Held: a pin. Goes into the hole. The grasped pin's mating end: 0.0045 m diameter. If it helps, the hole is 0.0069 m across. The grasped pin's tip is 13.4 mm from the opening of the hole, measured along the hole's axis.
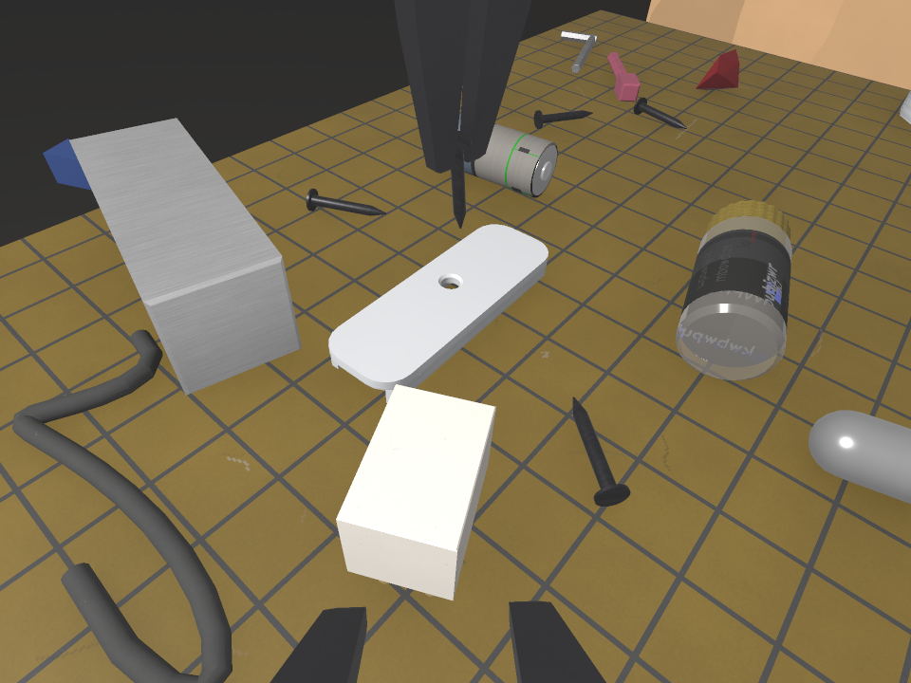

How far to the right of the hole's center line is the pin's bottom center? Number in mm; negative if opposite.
3
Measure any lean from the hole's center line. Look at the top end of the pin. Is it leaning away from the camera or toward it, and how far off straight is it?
Toward the camera, 4 degrees
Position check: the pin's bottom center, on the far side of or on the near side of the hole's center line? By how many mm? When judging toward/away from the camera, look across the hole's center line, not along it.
Far side, 14 mm
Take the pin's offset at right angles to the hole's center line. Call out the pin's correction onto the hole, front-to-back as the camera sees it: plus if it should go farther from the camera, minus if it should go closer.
-14 mm
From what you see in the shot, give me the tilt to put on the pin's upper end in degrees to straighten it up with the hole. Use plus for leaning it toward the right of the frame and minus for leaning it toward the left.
5°
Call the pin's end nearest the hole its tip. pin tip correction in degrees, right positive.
-5
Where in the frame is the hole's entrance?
(450, 281)
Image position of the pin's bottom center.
(460, 228)
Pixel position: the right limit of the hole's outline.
(460, 281)
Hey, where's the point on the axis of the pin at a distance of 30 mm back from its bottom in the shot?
(456, 153)
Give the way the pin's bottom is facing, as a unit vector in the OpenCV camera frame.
[0.05, 0.65, 0.75]
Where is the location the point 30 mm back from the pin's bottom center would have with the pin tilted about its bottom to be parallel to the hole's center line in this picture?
(464, 150)
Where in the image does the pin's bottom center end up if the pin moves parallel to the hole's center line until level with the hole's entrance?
(458, 258)
